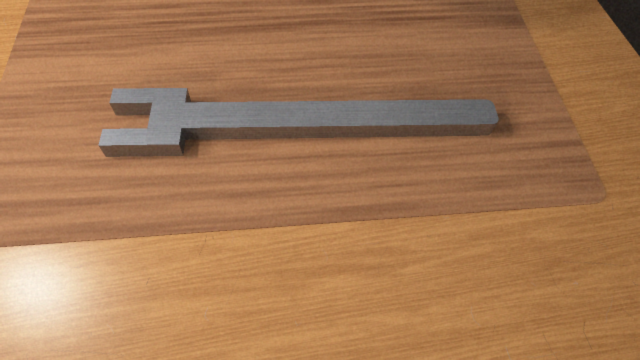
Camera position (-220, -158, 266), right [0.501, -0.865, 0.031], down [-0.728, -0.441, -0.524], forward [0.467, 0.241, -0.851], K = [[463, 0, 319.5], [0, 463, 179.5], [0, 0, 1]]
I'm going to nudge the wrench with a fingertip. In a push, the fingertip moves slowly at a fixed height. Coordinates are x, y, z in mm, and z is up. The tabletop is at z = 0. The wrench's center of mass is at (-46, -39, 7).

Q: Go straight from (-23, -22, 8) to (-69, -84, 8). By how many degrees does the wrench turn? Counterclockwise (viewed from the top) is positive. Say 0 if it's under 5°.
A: -21
